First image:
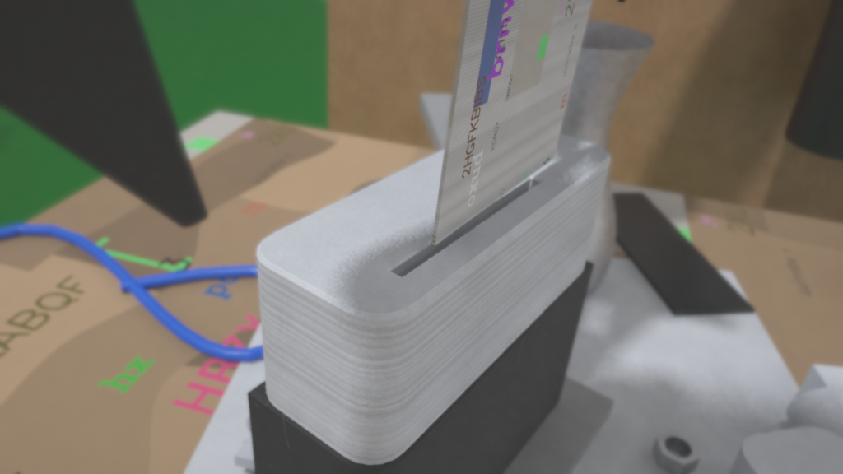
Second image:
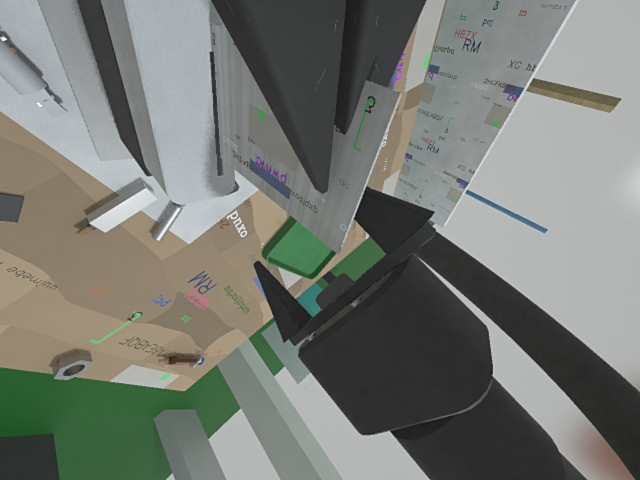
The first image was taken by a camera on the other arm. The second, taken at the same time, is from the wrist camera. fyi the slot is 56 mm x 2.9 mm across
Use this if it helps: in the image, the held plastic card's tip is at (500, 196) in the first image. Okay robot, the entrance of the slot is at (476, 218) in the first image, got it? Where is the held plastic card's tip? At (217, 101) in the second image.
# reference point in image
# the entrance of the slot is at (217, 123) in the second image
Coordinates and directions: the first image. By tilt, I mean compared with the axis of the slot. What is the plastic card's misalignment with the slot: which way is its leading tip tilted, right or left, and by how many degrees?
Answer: Left, 2.3 degrees
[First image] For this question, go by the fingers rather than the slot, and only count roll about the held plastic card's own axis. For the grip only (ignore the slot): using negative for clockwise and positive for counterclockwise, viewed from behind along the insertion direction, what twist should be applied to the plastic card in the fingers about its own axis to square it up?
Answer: 14.3°
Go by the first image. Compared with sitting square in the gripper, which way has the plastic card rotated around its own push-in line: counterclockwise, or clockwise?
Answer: It has rotated clockwise, by 14.3 degrees.
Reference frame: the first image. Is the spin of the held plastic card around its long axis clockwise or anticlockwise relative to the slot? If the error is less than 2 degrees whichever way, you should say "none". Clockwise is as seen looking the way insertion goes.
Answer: none
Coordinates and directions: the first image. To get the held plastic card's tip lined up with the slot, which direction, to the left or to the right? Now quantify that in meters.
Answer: left, 0.0046 m
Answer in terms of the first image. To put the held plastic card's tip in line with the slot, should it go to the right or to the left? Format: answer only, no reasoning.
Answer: left
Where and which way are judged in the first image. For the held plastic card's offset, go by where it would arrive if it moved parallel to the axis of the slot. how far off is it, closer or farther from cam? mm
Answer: farther, 9.0 mm
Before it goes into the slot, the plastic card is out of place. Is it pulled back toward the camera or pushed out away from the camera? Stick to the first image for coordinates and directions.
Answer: Pushed out
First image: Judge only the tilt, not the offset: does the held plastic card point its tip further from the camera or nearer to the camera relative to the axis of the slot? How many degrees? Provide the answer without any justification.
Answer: further, 2.6 degrees
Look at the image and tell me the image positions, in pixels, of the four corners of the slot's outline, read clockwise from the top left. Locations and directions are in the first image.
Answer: (389, 269), (530, 176), (541, 180), (402, 275)
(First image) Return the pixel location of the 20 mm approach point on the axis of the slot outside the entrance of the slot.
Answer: (487, 132)
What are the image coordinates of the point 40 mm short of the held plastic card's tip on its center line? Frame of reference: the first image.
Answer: (536, 19)
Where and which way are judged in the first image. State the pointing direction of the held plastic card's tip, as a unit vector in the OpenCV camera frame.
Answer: [-0.10, 0.83, 0.55]
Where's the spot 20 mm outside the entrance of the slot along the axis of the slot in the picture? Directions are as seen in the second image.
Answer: (238, 139)
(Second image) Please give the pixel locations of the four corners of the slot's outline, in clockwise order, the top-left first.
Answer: (210, 51), (217, 52), (223, 175), (218, 176)
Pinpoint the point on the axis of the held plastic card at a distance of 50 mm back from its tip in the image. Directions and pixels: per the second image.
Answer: (287, 145)
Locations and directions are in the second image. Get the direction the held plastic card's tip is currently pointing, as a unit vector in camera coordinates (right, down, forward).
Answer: [-0.70, -0.58, 0.42]
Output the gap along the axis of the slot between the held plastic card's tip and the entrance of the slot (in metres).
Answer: 0.0016 m
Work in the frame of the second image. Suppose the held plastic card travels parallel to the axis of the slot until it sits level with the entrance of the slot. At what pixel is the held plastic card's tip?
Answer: (216, 100)
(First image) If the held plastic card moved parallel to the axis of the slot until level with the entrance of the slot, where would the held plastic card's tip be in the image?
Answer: (499, 202)
